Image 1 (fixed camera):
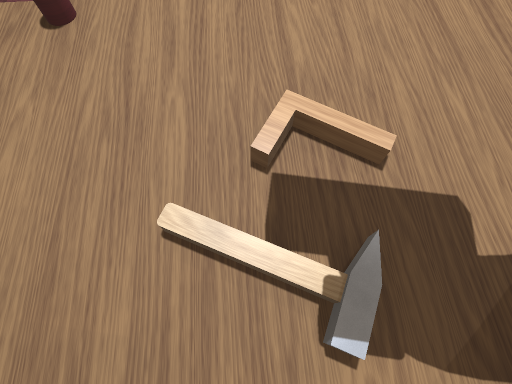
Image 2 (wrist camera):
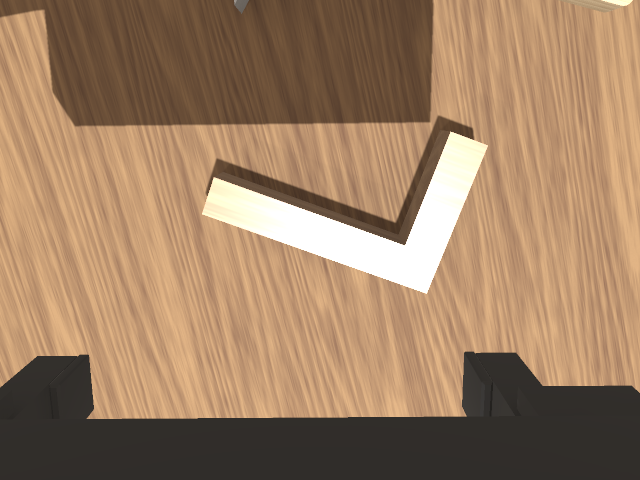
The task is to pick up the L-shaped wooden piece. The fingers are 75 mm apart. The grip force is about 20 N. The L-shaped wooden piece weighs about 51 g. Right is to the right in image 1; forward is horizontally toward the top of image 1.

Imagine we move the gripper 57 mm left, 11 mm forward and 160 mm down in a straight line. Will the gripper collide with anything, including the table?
No
